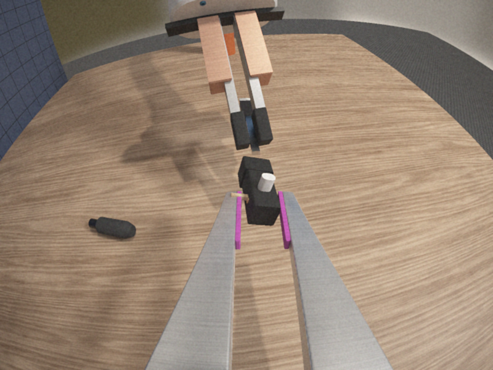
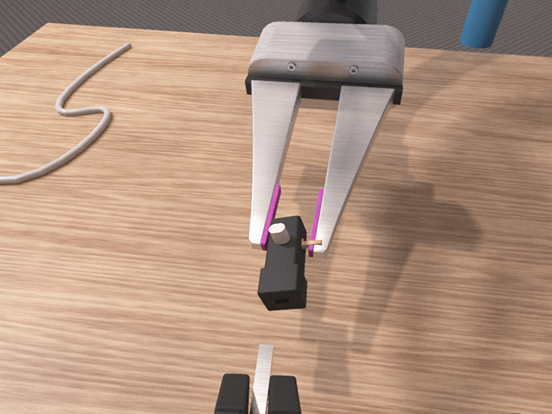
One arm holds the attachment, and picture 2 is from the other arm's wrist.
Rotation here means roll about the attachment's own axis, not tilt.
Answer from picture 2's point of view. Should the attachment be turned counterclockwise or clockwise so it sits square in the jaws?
clockwise
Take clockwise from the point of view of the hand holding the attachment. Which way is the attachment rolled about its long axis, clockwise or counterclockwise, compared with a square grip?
clockwise
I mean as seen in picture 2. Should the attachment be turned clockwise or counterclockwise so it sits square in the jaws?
clockwise
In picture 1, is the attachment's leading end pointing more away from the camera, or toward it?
away
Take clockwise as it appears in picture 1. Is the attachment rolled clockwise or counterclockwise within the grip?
clockwise
